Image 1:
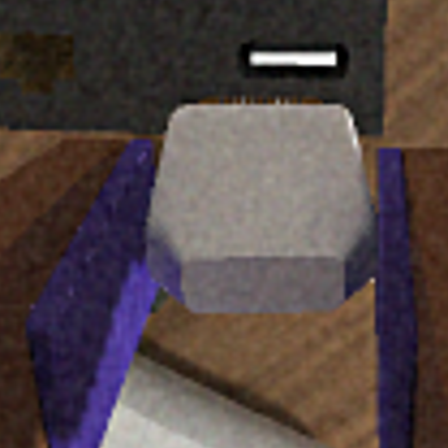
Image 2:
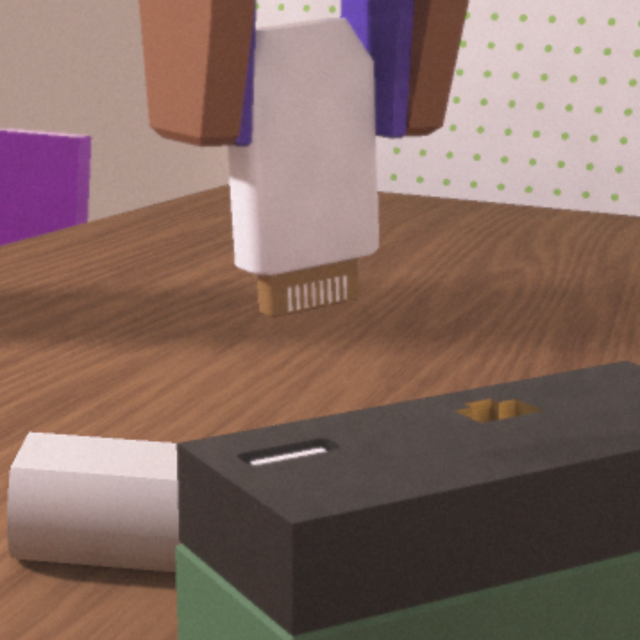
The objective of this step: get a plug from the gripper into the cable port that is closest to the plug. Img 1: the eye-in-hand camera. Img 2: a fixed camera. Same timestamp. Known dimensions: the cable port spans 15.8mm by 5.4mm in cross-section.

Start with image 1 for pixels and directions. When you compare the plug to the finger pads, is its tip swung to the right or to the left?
left
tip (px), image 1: x=260, y=115
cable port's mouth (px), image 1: x=293, y=61
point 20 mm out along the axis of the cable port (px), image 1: x=289, y=111
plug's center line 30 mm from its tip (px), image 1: x=262, y=234
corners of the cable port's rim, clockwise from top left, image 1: x=237, y=42, x=349, y=43, x=348, y=79, x=238, y=78
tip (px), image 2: x=309, y=305
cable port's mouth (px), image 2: x=289, y=451
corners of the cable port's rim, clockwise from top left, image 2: x=233, y=454, x=325, y=437, x=344, y=447, x=250, y=465
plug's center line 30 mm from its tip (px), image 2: x=299, y=93
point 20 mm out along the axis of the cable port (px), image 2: x=288, y=320
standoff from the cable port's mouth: 21.9 mm
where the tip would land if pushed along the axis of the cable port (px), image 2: x=309, y=447
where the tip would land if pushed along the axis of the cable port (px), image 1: x=269, y=59
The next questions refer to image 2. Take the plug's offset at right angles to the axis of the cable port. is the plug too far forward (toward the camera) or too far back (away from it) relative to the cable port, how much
too far back, 1.5 mm
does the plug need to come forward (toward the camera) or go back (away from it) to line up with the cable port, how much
forward, 1.5 mm
